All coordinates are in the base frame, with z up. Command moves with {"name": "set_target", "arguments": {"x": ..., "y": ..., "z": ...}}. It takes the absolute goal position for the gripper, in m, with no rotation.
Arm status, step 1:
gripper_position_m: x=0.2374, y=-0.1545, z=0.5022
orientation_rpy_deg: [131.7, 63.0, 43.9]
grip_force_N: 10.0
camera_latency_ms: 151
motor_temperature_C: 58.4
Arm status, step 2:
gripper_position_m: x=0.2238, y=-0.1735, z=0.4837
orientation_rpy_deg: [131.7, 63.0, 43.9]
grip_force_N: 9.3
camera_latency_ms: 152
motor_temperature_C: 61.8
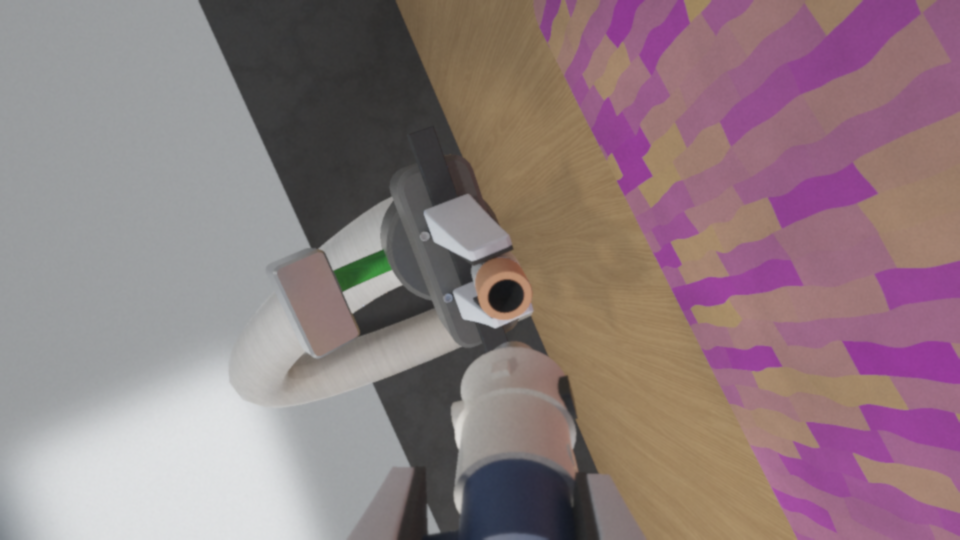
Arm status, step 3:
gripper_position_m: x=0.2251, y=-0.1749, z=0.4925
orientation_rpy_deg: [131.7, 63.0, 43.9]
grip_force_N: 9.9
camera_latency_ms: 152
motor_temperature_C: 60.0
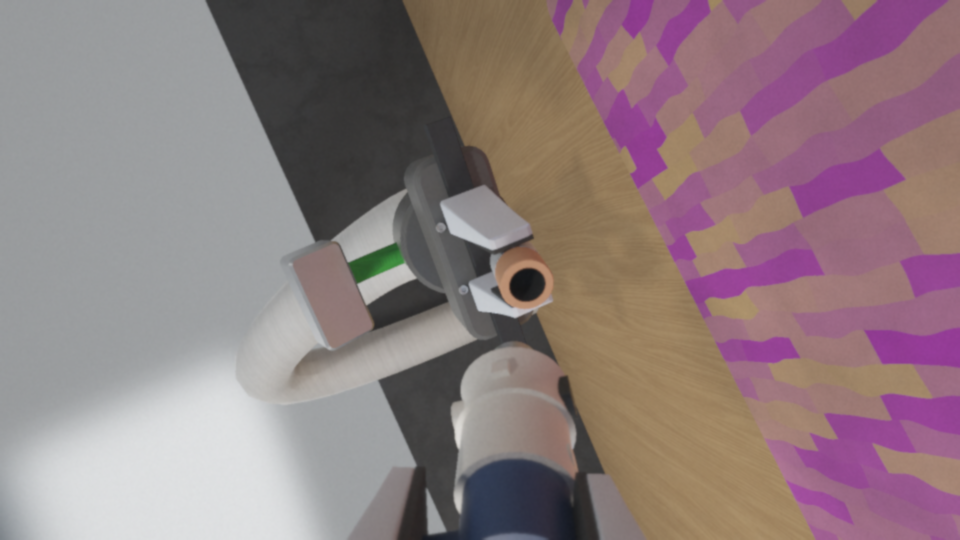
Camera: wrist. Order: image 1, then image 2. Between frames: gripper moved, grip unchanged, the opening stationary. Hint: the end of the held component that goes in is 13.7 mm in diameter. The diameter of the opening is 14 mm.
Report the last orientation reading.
[131.7, 63.0, 43.9]
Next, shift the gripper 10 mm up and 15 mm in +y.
{"name": "set_target", "arguments": {"x": 0.2251, "y": -0.1599, "z": 0.5025}}
